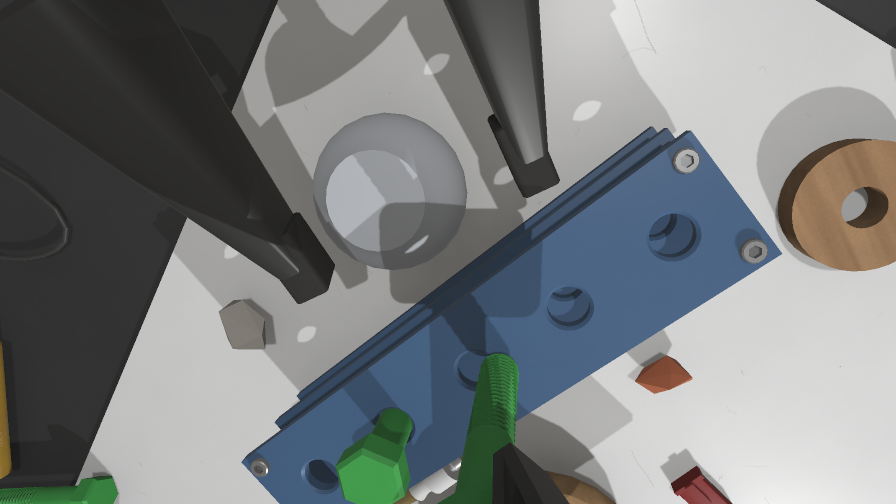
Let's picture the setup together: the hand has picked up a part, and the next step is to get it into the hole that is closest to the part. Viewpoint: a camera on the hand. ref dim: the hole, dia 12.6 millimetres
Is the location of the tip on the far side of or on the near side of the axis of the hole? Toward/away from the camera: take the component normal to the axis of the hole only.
near side

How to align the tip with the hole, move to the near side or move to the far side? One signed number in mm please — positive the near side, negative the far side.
-3.1

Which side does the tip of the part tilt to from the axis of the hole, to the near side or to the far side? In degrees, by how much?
0°
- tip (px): [499, 370]
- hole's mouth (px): [476, 370]
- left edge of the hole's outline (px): [456, 366]
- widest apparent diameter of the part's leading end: 38 px
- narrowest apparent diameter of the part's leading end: 33 px
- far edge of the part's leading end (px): [496, 386]
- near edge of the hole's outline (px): [479, 352]
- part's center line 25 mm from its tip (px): [493, 413]
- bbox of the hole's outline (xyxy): [456, 352, 496, 388]
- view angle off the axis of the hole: 28°
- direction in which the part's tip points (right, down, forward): [0.15, -0.25, 0.96]
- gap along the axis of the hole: 2.5 mm
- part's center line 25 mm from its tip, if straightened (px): [493, 414]
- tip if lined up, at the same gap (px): [475, 374]
